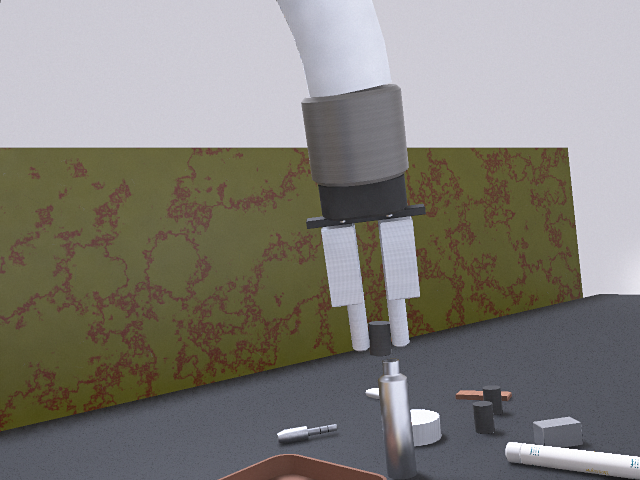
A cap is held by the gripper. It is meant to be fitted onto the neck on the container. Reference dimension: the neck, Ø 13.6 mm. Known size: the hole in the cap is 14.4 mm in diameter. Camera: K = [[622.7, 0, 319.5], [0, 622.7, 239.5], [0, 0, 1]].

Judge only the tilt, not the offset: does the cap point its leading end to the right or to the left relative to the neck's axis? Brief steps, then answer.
Leading end at (380, 353)
20 mm back along its center line: (379, 329)
If it were straight, that would be at (378, 328)
The difference has a component of 1.5 px to the right
At about 1.26 px/mm, that's 1.5 / 1.26 = 1.2 mm
Its upper end leans asin(1.2 / 20) = 3° that way, so its leading end points to the left
So: Left

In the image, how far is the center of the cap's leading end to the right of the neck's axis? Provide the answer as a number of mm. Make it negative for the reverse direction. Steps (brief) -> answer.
Leading end at (380, 353), neck at (390, 360)
Gap along the axis ≈ 2.8 mm
Pushed straight on, it lands at (380, 357)
Its miss has a component of 9.2 px to the left
Scale that way ≈ 1.28 px/mm
Offset = 9.2 / 1.28 = 7.2 mm
So: -7.2

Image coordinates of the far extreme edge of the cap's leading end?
(380, 351)

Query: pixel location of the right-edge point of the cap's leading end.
(391, 353)

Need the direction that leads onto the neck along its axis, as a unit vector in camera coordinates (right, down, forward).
[0.10, 0.99, 0.00]

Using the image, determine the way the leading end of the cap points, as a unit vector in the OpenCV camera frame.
[0.04, 1.00, 0.05]

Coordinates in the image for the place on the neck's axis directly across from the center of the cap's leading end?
(390, 356)
